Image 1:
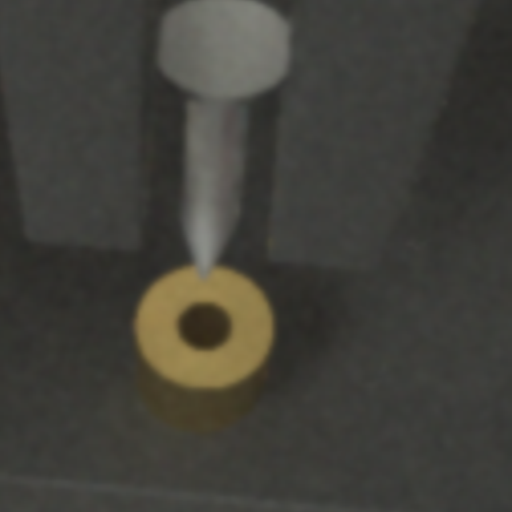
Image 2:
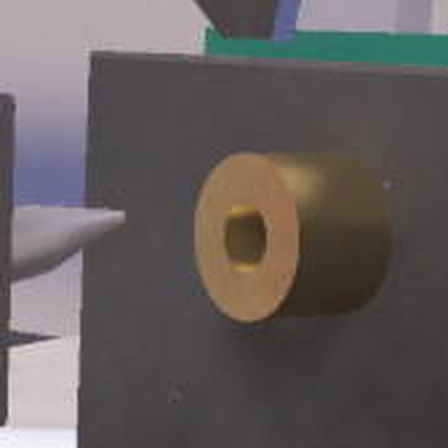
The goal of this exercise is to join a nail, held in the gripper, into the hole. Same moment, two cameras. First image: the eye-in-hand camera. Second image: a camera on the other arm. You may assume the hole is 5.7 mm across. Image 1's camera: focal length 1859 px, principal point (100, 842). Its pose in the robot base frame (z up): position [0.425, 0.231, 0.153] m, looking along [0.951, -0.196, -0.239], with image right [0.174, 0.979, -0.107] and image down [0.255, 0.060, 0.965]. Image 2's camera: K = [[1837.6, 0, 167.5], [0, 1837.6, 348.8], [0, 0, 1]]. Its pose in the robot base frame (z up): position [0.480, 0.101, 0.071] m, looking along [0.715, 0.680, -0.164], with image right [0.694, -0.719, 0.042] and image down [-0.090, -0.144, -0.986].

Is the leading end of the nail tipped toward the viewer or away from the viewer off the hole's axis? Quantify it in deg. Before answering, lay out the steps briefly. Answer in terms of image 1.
If it were straight, the nail would be seen about 31° from end-on
It's seen about 43° from end-on
Its tail end leans 43 - 31 = 12° away from the viewer, so its leading end points toward the viewer
Final answer: 12 deg toward
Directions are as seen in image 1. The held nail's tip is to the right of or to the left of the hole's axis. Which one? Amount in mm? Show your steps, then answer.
Leading end at (203, 277), hole at (204, 326)
Gap along the axis ≈ 12.8 mm
Pushed straight in, it lands at (197, 344)
Its miss has a component of 5.6 px to the left
Scale that way ≈ 9.82 px/mm
Offset = 5.6 / 9.82 = 0.6 mm
Final answer: 0.6 mm left
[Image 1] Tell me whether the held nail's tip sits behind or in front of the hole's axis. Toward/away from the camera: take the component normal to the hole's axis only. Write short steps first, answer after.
Image 1: leading end at (203, 277), hole at (204, 326)
Image 2: leading end at (122, 215), hole at (244, 237)
Let g be the gap along the axis, d the offset away from image 1's camera, and s the offset to the right in image 1
s ≈ -0.6 mm
In image 1 it looks 4.5 mm out along the axis: 0.5 g + 0.87 d = 4.5
In image 2 it looks 9.5 mm out along the axis: 0.78 g + 0.08 d + 0.62 s = 9.5
Solving: g = 12.9 mm, d = -2.2 mm
Final answer: In front
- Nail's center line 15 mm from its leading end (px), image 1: (214, 156)
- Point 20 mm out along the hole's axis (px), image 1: (215, 215)
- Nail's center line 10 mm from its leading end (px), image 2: (14, 246)
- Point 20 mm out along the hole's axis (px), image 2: (39, 244)
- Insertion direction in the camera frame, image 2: [0.81, -0.06, 0.59]
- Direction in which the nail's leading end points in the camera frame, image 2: [0.79, -0.27, 0.55]
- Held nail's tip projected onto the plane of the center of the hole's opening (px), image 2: (250, 212)
